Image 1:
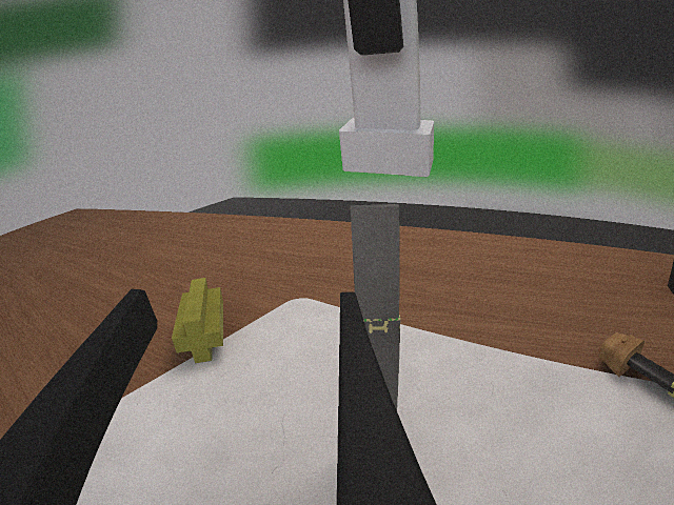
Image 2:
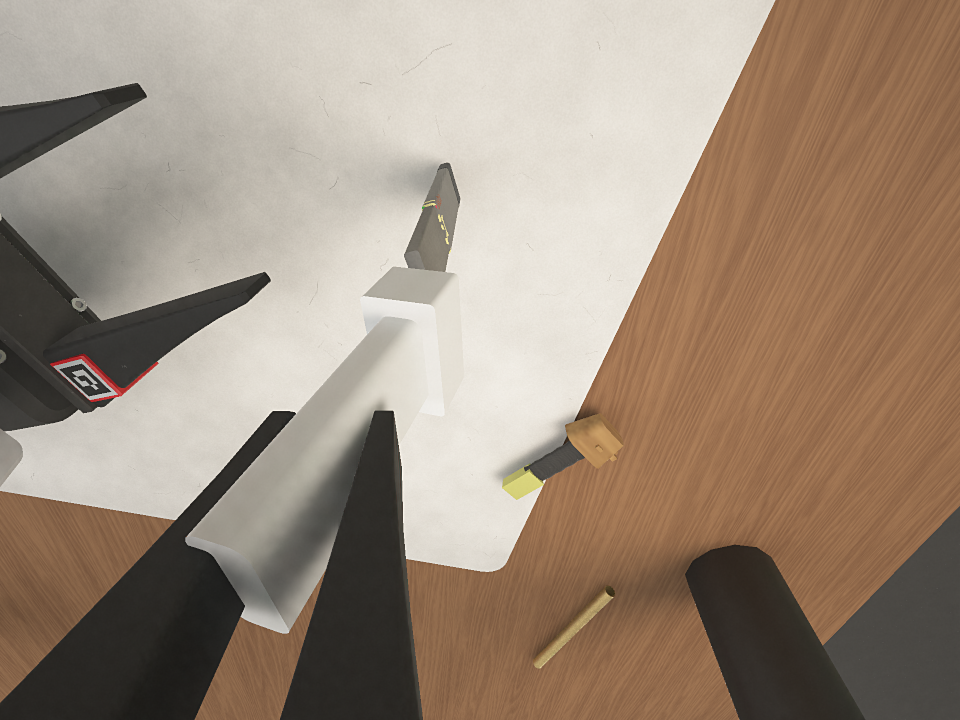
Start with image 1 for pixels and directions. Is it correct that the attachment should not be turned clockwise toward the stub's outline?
Yes

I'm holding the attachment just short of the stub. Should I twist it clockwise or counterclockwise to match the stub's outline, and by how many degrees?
Counterclockwise, 14.9 degrees.

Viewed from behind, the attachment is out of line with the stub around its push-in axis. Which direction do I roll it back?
Counterclockwise

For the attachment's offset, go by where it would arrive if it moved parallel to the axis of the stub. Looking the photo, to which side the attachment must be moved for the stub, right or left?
Left

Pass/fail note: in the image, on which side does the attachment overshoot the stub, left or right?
Right

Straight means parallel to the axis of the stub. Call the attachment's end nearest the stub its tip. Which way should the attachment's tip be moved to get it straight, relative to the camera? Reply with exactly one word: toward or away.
toward

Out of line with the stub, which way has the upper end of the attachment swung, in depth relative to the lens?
Toward the lens

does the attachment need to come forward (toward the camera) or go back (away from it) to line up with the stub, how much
forward, 2 mm

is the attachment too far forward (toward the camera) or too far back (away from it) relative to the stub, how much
too far back, 2 mm
